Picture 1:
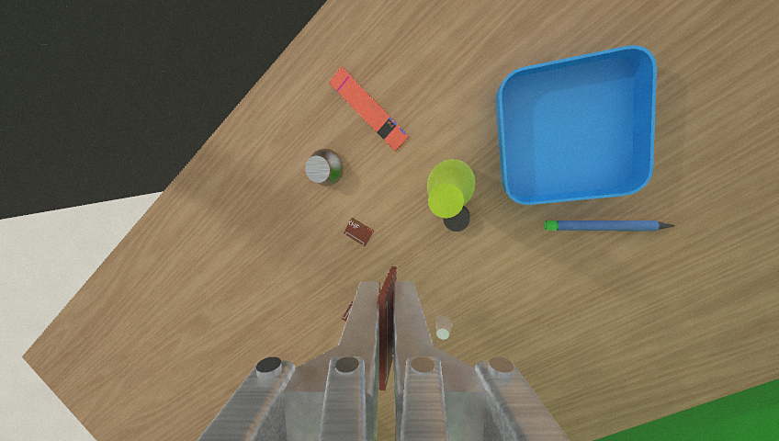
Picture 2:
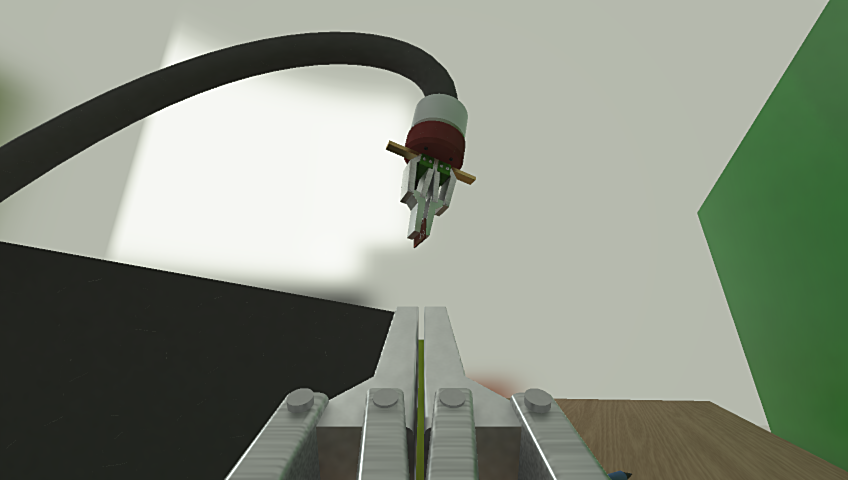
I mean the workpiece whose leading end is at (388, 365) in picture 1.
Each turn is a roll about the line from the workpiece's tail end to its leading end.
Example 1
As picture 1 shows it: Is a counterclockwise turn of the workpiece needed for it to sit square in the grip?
yes
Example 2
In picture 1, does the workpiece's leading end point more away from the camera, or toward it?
away
